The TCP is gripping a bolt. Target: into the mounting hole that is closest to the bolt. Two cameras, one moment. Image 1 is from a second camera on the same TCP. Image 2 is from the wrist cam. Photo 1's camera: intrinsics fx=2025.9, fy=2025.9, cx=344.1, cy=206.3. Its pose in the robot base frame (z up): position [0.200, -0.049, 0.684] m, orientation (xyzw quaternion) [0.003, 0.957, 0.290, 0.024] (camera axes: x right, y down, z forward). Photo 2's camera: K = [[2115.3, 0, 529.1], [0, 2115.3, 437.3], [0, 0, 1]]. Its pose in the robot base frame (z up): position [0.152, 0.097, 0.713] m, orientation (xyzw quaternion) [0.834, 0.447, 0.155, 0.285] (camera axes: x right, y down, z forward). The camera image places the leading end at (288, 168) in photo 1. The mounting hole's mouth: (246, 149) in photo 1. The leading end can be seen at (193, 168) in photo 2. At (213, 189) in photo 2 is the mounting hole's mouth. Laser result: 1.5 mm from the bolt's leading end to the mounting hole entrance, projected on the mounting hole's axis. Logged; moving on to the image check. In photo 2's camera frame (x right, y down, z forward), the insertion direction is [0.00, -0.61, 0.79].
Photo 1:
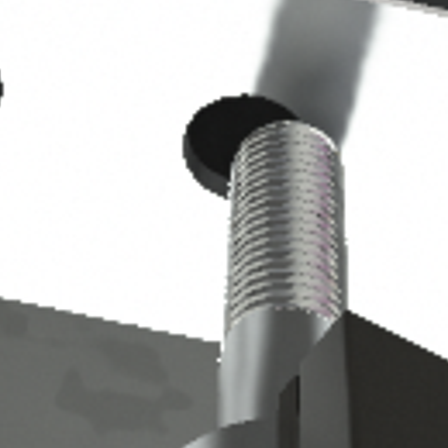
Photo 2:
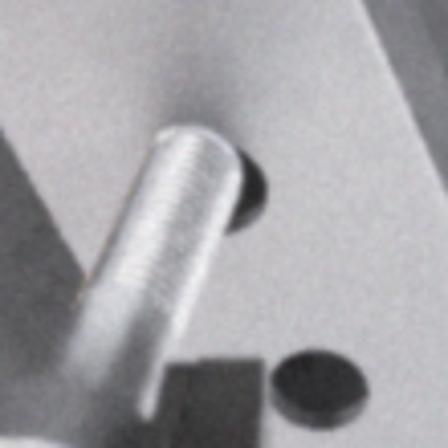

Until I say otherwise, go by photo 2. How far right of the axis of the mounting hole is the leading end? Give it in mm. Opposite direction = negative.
-1.9

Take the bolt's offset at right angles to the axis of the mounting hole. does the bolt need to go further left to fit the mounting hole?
no

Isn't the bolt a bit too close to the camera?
Yes

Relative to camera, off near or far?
Near

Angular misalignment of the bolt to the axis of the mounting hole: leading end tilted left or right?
right

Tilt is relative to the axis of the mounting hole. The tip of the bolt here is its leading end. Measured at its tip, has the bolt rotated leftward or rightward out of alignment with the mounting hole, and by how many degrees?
Rightward, 5.2°
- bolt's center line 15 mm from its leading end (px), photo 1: (286, 283)
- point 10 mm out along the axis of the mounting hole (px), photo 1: (233, 230)
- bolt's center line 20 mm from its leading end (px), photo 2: (135, 304)
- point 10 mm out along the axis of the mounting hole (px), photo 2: (198, 255)
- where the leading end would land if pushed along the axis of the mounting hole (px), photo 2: (195, 158)
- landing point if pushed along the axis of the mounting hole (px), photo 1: (289, 157)

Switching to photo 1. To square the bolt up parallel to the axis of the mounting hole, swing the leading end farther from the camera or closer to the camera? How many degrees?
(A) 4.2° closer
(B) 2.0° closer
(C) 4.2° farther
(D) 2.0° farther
A

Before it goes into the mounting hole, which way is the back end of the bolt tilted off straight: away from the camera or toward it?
The back end is tilted 4.2° toward the camera.
